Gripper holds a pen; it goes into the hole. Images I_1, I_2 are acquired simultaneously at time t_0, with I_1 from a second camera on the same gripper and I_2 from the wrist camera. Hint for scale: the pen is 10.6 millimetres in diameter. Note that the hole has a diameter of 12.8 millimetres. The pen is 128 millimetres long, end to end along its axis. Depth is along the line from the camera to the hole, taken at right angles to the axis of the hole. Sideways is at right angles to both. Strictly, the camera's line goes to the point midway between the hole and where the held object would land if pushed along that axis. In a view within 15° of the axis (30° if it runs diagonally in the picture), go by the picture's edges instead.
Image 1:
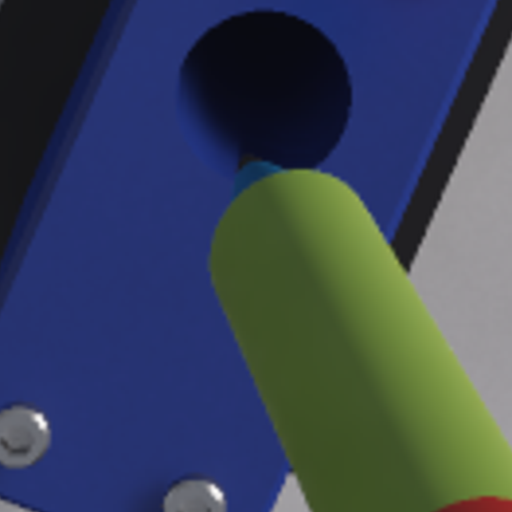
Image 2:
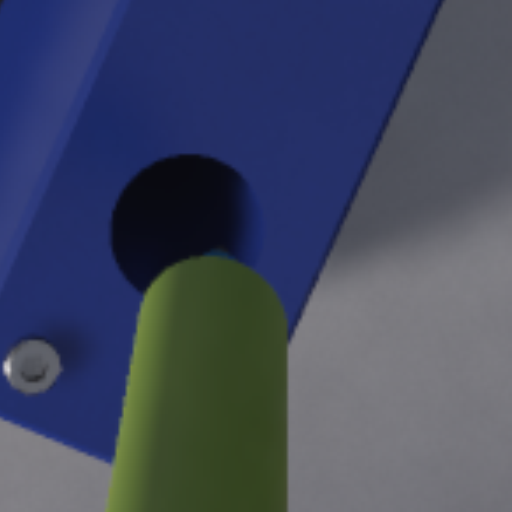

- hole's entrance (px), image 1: (263, 97)
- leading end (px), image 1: (246, 163)
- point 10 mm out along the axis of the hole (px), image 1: (255, 146)
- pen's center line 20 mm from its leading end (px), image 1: (303, 274)
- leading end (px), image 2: (219, 253)
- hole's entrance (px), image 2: (187, 231)
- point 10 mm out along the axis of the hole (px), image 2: (212, 273)
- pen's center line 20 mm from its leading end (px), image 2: (211, 347)
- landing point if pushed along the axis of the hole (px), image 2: (195, 214)
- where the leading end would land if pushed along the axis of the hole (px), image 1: (253, 116)

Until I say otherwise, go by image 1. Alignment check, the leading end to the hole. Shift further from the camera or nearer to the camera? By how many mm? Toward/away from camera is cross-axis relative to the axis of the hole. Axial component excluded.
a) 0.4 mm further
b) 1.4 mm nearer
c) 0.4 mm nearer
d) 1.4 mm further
b

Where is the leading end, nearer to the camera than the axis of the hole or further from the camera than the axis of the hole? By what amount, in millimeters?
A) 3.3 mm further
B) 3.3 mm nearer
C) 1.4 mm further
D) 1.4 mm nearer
C

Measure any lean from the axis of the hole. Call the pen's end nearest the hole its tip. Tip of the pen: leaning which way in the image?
Left

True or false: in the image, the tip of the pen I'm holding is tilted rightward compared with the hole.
False
